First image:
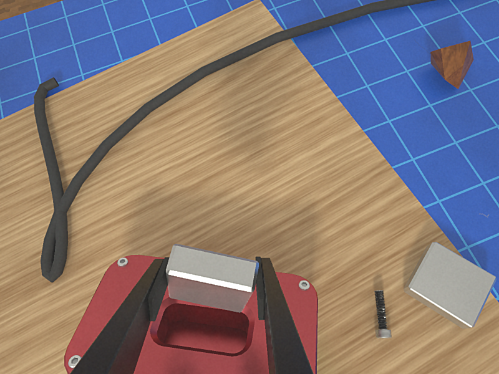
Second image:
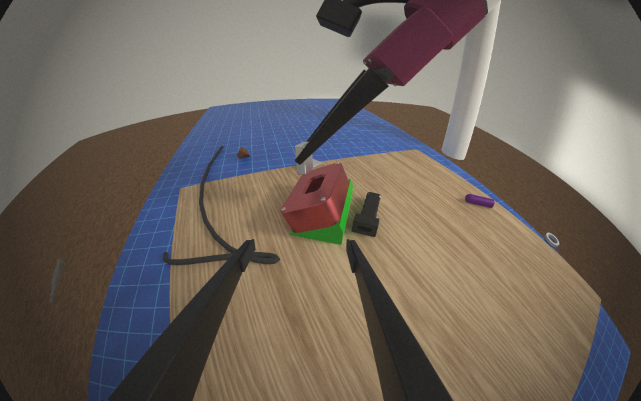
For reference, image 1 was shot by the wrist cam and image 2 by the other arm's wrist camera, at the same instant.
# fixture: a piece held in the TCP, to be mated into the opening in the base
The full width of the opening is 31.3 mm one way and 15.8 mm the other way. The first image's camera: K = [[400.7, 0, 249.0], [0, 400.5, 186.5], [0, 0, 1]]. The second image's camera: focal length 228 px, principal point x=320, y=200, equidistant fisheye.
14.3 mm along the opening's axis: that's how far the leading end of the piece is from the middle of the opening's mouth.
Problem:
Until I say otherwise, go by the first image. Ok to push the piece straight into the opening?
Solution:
Not yet. Swing the piece's tail end 4° left and 20° away from the camera, pivoting on its leading end. Shift the piece 2.8 mm left and 2.8 mm towards the camera. Then push it straight in.

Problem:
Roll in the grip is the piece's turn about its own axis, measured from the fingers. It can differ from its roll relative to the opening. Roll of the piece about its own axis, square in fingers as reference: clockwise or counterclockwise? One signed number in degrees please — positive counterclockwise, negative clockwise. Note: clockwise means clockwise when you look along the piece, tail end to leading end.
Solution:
-11
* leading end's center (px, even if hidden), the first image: x=208, y=292
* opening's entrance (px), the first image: x=203, y=324
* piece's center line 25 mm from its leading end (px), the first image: x=212, y=269
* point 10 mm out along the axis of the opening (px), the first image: x=201, y=308
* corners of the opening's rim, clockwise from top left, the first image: x=166, y=298, x=250, y=310, x=244, y=352, x=152, y=338
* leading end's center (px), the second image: x=305, y=171
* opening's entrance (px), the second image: x=314, y=183
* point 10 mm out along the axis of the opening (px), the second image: x=310, y=175
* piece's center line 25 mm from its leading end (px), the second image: x=303, y=146
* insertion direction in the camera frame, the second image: [0.40, 0.80, 0.44]
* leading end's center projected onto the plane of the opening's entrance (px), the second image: x=311, y=183
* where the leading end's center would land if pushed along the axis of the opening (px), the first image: x=210, y=315

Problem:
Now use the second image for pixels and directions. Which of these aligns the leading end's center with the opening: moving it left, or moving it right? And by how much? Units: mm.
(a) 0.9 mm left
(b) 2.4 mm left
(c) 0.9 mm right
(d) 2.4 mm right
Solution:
d

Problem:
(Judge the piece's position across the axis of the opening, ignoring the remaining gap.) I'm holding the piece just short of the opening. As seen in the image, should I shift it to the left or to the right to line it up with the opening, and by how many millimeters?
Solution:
To the right, 2.4 mm
